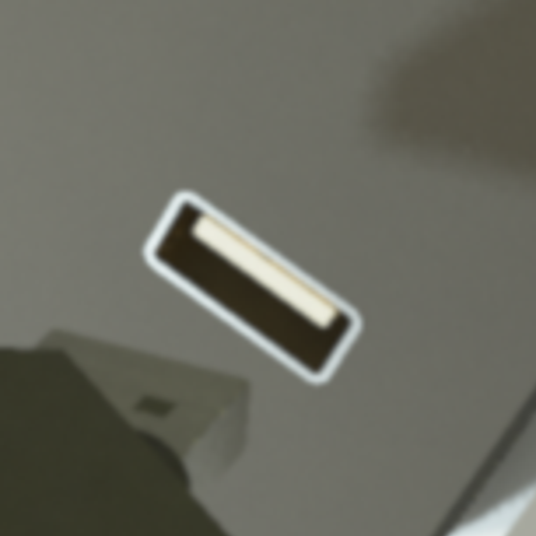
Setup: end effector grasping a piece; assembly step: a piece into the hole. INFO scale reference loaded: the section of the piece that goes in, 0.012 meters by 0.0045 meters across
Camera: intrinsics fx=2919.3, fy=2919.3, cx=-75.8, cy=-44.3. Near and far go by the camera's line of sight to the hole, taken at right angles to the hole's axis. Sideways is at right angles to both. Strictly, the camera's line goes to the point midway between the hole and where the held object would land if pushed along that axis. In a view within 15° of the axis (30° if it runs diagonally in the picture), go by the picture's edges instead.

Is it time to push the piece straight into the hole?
Not yet. Turn the piece 24° clockwise, as seen from its back end. Then slide it straight in.
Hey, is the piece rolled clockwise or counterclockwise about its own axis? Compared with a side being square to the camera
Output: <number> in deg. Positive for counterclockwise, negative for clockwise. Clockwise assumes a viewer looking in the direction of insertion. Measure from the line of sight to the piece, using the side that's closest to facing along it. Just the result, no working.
+35
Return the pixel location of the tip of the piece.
[149, 387]
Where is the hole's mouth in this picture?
[251, 287]
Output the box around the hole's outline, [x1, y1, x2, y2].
[150, 196, 356, 378]
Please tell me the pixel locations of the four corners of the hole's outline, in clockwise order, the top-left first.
[185, 196], [356, 319], [318, 378], [150, 255]
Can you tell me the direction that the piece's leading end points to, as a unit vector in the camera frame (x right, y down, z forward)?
[0.46, -0.29, 0.84]
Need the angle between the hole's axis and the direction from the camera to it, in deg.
33°
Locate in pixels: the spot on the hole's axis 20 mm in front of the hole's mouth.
[106, 428]
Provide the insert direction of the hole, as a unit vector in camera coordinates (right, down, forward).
[0.48, -0.29, 0.83]
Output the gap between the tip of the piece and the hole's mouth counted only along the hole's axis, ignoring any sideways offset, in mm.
15 mm
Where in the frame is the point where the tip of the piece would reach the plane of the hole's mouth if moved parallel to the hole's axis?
[251, 287]
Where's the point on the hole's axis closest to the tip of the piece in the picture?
[149, 387]
